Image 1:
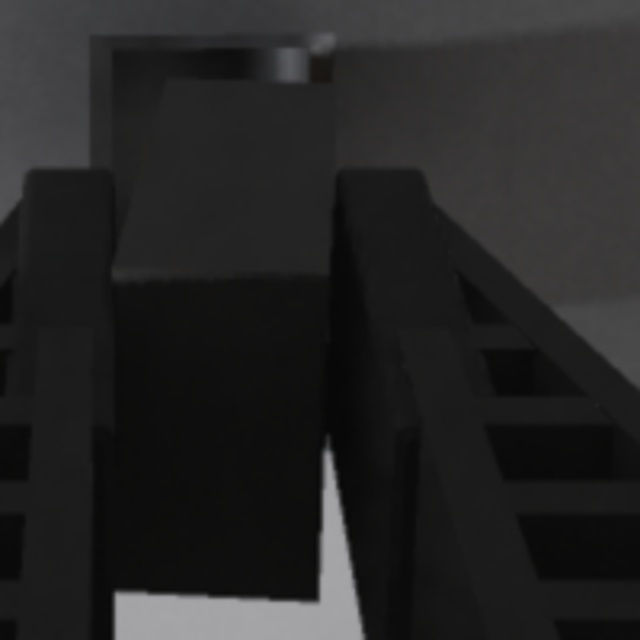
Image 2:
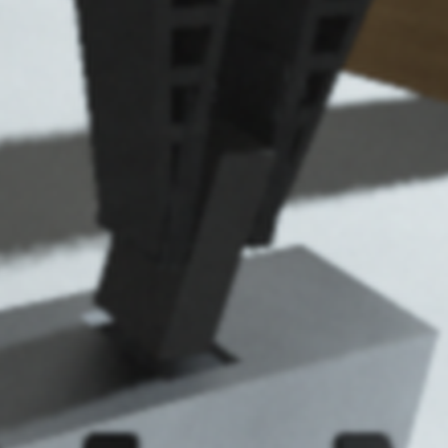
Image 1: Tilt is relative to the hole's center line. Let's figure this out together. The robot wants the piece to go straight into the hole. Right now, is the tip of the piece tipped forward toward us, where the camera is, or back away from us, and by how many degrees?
Back away from us, 4 degrees.
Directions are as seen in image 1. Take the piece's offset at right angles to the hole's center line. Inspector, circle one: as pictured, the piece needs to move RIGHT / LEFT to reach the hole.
Left
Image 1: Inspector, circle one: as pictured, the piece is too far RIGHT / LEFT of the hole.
Right
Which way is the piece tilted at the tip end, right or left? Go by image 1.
Right
